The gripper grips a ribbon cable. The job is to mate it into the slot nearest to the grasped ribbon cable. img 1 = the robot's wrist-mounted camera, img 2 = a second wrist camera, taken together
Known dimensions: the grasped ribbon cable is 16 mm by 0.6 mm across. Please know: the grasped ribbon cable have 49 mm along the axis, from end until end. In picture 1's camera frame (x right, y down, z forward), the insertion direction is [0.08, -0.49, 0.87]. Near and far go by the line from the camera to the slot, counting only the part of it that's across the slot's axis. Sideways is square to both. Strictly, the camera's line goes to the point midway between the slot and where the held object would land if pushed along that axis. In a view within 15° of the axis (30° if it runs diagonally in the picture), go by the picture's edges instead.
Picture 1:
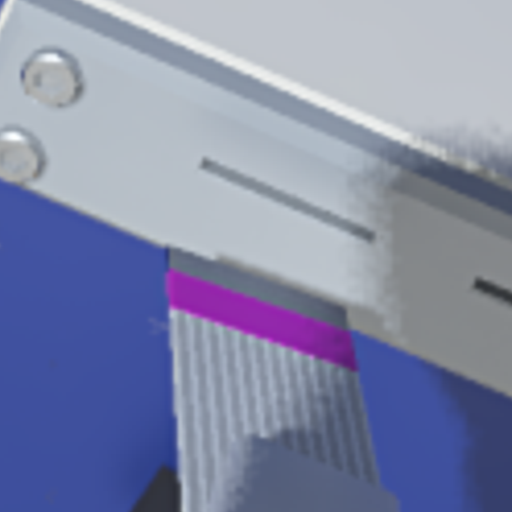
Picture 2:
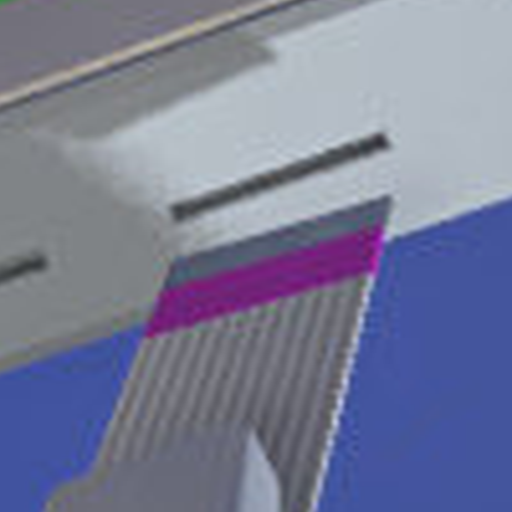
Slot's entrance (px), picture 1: (288, 203)
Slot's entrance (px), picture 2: (277, 177)
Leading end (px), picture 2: (281, 231)
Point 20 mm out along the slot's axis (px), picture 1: (261, 348)
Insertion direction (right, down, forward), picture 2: [0.13, -0.15, 0.98]

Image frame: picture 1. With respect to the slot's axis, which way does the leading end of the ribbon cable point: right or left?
Left

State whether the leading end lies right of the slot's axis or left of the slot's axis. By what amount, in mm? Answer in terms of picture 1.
1 mm left

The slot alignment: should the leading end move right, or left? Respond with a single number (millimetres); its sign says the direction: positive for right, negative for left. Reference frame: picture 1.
+1
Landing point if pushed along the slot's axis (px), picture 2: (304, 179)

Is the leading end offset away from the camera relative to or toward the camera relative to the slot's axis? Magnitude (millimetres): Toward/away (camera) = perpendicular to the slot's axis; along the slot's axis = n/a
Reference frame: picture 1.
1 mm toward

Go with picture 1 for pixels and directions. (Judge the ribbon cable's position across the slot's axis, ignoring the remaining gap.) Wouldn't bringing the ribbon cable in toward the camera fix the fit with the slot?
No
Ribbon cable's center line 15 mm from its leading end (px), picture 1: (269, 377)
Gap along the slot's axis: 13 mm
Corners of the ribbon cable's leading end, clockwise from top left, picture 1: (169, 244), (344, 306), (341, 312), (166, 250)
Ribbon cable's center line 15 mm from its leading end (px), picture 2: (242, 352)
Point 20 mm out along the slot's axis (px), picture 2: (238, 260)
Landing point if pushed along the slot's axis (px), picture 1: (274, 188)
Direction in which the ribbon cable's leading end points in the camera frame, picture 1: [-0.11, -0.37, 0.92]

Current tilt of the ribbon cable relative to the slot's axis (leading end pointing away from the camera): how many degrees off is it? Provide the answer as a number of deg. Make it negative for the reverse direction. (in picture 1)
+9

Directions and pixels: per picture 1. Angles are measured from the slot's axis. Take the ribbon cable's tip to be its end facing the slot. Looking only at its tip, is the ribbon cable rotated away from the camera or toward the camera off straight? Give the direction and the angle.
Away from the camera, 9°
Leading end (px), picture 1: (256, 278)
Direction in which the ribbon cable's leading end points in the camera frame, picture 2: [0.16, -0.36, 0.92]
